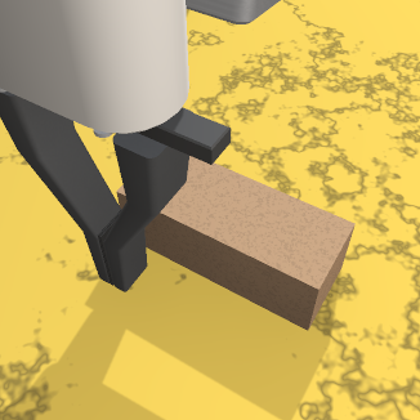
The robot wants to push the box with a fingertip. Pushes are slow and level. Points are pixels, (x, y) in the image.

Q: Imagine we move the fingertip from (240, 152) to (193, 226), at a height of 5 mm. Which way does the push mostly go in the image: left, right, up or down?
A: down

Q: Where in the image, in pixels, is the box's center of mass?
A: (232, 230)

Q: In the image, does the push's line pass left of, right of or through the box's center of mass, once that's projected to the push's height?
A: Left of it

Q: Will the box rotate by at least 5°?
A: Yes.
